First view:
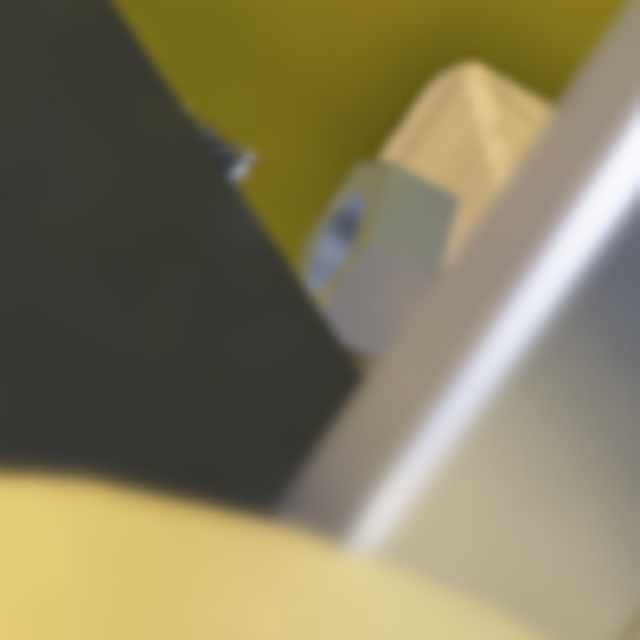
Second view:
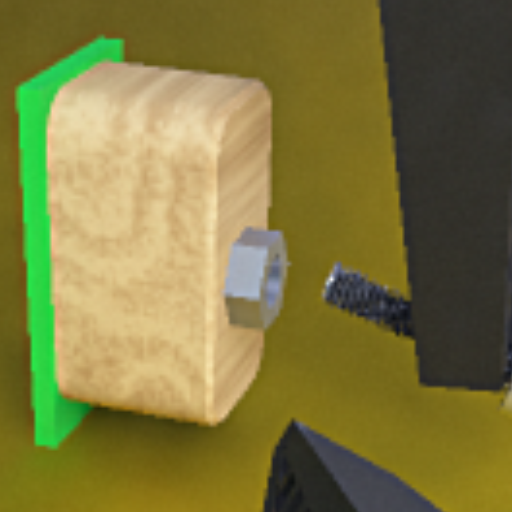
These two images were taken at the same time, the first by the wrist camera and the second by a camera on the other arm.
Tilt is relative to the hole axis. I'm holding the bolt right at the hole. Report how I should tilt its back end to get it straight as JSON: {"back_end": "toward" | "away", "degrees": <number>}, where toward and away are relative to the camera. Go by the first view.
{"back_end": "toward", "degrees": 17}

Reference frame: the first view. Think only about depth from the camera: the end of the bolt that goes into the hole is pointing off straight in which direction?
Toward the camera

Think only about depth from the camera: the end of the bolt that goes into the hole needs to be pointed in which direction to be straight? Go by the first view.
Away from the camera

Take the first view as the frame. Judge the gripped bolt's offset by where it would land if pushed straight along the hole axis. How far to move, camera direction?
1.5 mm away from the camera.

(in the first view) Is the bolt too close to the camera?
Yes.

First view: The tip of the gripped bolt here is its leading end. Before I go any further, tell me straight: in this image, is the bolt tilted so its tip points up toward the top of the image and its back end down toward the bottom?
No

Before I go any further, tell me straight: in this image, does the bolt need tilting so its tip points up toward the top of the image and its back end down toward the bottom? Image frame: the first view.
Yes
